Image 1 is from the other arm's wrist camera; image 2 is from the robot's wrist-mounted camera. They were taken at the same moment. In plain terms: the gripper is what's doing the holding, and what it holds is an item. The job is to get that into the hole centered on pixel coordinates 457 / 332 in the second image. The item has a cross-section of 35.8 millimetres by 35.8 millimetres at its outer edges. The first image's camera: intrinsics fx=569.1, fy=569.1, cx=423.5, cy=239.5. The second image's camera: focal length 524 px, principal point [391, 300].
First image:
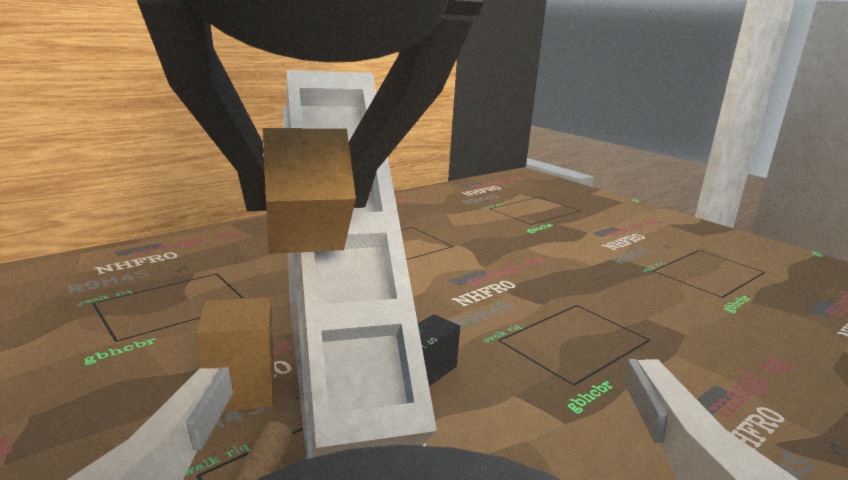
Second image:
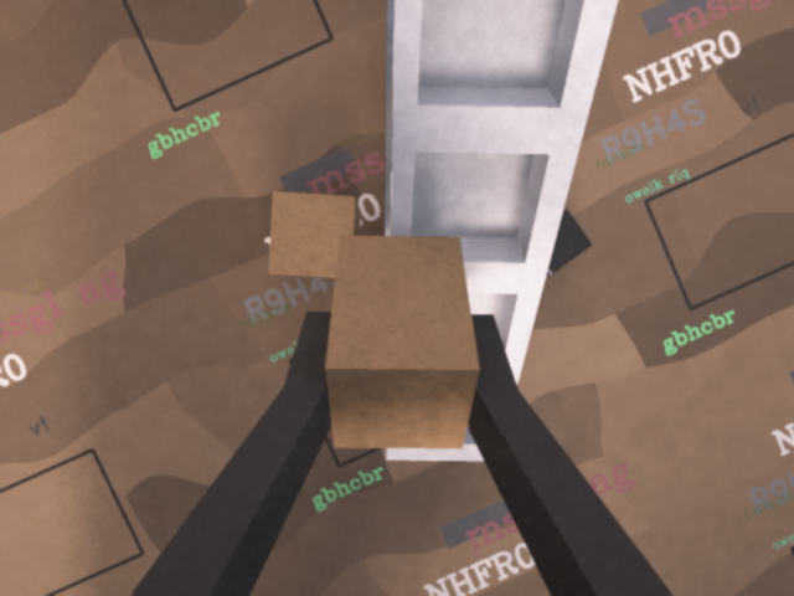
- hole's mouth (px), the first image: [354, 266]
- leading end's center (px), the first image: [304, 219]
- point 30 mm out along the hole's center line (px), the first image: [361, 235]
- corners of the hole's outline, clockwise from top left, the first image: [312, 235], [386, 232], [397, 298], [318, 304]
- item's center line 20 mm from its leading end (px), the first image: [305, 199]
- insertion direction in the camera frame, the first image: [-0.20, 0.51, 0.84]
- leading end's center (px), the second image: [398, 280]
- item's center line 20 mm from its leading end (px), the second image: [399, 326]
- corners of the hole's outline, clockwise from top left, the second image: [408, 292], [518, 293], [501, 368], [404, 367]
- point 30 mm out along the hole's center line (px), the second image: [466, 398]
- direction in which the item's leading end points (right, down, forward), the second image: [0.00, -0.71, 0.71]
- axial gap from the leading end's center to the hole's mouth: 3.3 mm
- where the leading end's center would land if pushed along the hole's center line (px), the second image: [398, 274]
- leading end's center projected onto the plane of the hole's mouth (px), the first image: [304, 222]
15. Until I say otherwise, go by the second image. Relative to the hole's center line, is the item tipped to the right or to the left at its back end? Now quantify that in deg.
0°
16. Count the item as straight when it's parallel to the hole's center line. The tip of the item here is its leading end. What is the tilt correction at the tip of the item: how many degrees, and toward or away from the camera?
4° away from the camera
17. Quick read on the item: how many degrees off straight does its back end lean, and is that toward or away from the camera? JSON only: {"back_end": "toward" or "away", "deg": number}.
{"back_end": "away", "deg": 4}
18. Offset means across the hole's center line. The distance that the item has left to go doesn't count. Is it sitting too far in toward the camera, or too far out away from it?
Too far in toward the camera
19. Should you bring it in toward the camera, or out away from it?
Out away from it
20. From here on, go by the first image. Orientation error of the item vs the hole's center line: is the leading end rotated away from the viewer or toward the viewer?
away
